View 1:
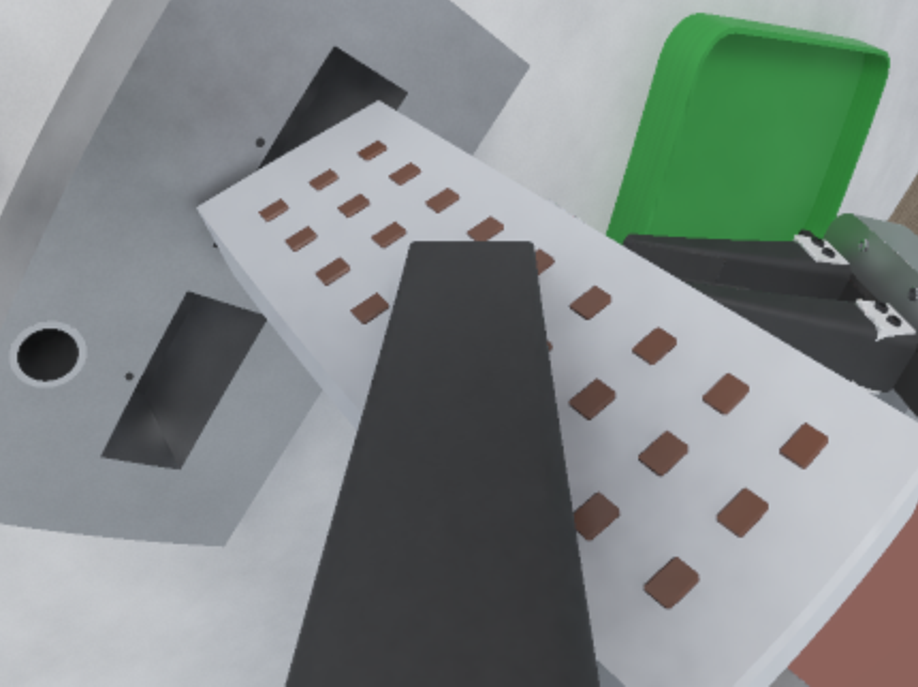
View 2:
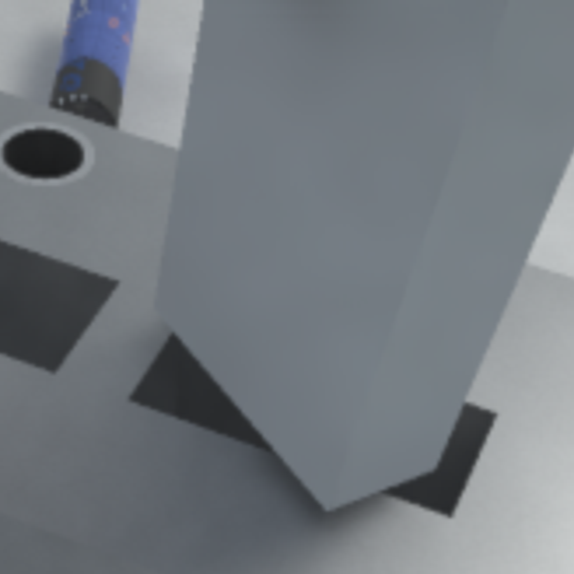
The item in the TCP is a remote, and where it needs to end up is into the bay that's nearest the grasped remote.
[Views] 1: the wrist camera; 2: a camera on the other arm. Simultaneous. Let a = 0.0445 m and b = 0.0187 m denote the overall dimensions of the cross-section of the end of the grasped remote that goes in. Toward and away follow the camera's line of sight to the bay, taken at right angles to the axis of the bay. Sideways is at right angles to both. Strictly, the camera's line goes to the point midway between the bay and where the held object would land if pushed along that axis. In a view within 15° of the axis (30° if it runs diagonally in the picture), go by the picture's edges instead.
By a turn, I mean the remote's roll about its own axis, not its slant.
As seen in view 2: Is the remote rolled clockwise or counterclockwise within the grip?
counterclockwise
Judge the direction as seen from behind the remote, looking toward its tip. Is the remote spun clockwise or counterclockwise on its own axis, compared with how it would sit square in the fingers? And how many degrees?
counterclockwise, 12°
